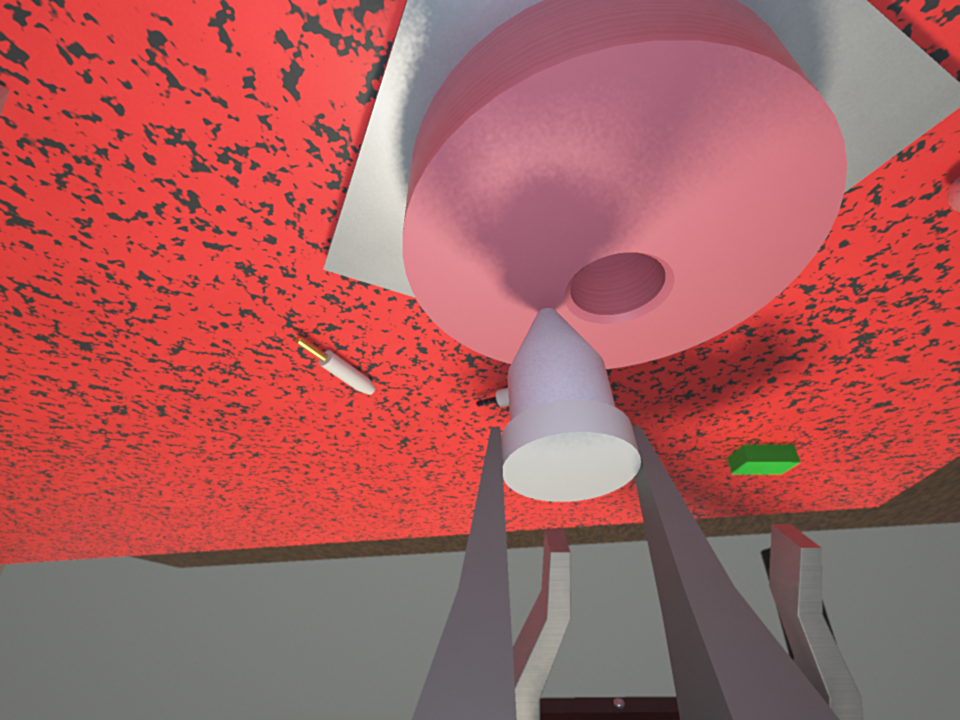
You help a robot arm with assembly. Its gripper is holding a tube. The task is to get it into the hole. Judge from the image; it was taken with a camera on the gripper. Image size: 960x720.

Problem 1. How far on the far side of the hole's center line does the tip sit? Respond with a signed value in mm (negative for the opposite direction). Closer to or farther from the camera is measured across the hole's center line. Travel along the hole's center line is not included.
3
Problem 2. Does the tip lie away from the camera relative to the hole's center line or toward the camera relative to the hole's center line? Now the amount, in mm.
Away, 3 mm
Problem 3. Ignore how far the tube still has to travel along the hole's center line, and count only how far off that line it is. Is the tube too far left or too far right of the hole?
left
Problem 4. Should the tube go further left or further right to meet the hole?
right
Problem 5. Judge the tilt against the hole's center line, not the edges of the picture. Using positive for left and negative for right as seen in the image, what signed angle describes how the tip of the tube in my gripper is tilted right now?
3°
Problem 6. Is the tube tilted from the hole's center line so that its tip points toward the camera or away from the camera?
Away
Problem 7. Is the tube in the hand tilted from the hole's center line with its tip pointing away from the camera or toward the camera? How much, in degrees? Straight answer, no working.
Away, 9°
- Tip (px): (547, 316)
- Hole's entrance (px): (618, 291)
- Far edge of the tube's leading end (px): (548, 323)
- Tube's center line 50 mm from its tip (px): (568, 456)
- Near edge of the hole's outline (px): (616, 258)
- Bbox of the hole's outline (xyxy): [571, 257, 666, 320]
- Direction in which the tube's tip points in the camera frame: [-0.01, -0.74, 0.67]
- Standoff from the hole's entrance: 3 mm
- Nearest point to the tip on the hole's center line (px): (619, 297)
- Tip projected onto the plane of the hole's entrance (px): (546, 309)
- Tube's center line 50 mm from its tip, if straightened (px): (563, 471)
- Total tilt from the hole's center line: 9°
